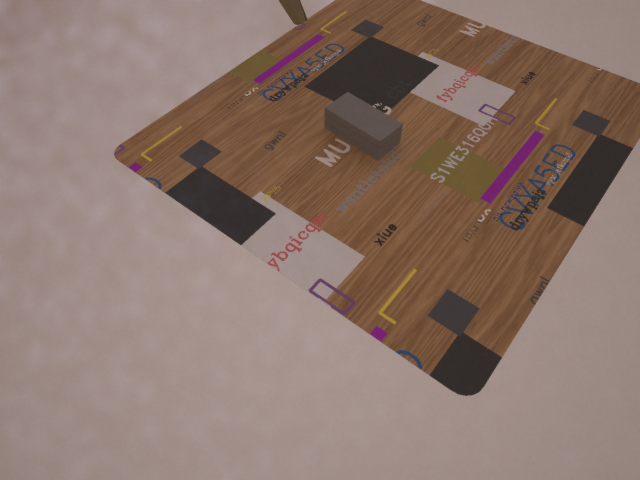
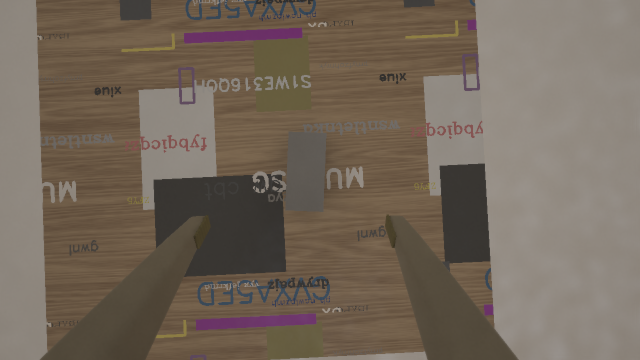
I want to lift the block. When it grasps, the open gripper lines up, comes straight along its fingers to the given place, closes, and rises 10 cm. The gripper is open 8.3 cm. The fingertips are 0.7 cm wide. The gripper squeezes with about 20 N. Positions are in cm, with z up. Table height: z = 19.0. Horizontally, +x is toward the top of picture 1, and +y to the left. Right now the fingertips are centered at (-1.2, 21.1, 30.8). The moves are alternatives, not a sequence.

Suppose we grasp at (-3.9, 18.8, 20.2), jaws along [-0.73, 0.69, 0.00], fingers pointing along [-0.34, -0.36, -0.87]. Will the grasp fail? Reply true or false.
false

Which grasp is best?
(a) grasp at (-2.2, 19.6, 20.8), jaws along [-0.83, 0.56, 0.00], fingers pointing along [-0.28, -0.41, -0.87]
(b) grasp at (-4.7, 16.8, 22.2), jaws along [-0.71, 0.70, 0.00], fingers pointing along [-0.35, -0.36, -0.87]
(a)

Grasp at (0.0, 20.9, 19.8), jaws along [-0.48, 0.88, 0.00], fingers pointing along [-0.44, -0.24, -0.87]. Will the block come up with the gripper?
No.

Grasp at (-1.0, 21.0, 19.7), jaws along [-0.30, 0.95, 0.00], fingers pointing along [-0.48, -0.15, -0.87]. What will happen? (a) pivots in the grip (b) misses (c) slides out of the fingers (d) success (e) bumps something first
c

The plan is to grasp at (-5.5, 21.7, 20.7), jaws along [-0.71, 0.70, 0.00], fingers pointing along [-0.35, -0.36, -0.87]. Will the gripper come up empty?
Yes.

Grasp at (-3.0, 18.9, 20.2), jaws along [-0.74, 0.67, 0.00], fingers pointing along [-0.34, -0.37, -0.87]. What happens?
It's held firmly, and lifts cleanly.

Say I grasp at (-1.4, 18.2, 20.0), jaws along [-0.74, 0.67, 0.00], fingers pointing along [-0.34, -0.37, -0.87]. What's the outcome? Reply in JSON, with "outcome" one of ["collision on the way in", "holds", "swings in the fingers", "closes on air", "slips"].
{"outcome": "holds"}

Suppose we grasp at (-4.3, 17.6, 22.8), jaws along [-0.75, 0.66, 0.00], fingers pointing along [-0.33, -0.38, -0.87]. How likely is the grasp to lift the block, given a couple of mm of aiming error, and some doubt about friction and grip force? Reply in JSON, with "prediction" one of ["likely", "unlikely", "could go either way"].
{"prediction": "unlikely"}

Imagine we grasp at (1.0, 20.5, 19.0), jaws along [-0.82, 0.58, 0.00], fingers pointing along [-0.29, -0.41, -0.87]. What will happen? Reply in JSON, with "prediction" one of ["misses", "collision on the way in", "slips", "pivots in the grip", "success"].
{"prediction": "collision on the way in"}
